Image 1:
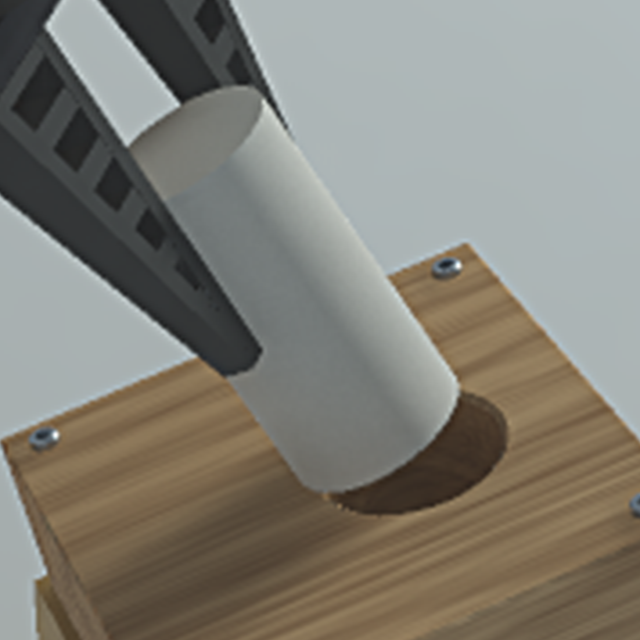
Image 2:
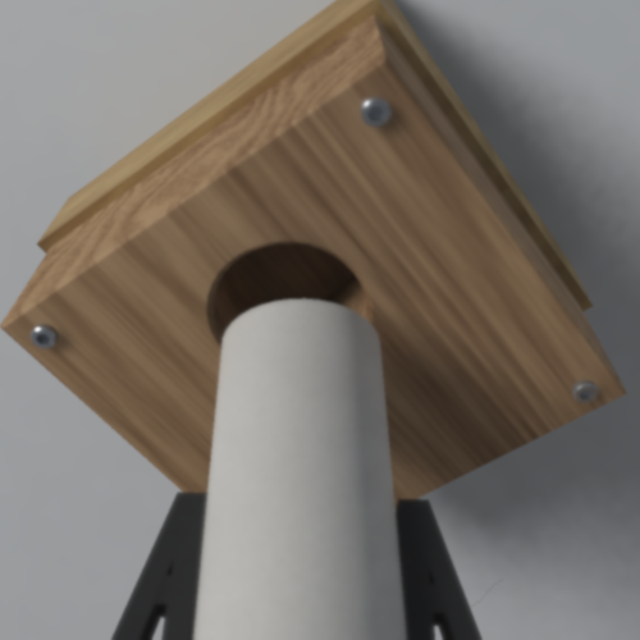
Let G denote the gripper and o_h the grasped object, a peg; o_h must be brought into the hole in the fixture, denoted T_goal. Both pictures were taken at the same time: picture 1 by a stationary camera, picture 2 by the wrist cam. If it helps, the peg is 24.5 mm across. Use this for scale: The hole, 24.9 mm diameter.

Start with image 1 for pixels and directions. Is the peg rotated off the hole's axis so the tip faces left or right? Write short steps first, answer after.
Tip at (376, 427)
30 mm back along its center line: (257, 257)
If it were straight, that would be at (321, 243)
The difference has a component of 65.7 px left
At about 7.83 px/mm, that's 65.7 / 7.83 = 8.4 mm
Its back end leans asin(8.4 / 30) = 16° that way, so its tip points right
Answer: right
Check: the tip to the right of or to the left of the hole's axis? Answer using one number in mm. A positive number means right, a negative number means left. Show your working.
Tip at (376, 427), hole at (409, 450)
Gap along the axis ≈ 5.5 mm
Pushed straight in, it lands at (386, 460)
Its miss has a component of 24.3 px left
Scale that way ≈ 7.59 px/mm
Offset = 24.3 / 7.59 = 3.2 mm
Answer: -3.2
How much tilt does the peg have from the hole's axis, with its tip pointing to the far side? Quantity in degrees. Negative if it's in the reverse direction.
-6
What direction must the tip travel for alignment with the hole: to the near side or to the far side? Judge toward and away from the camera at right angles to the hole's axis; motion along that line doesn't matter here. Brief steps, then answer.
Image 1: tip at (376, 427), hole at (409, 450)
Image 2: tip at (301, 348), hole at (289, 313)
Let g be the gap along the axis, d the offset away from image 1's camera, and s the offset to the right in image 1
s ≈ -3.2 mm
In image 1 it looks 4.0 mm out along the axis: 0.81 g + 0.59 d = 4.0
In image 2 it looks 2.1 mm across the axis (right is positive): -0.88 d - 0.47 s = 2.1
Solving: g = 5.4 mm, d = -0.7 mm
Answer: far side
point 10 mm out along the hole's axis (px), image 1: (391, 390)
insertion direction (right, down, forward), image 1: [0.28, 0.84, 0.47]
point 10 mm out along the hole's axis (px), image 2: (286, 353)
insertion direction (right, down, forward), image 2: [0.02, -0.43, 0.90]
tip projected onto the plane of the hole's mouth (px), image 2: (301, 326)
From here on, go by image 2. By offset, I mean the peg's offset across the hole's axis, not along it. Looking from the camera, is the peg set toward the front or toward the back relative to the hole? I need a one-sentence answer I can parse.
It is set toward the back.
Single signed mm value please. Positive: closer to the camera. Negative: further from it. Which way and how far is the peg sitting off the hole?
-2.5
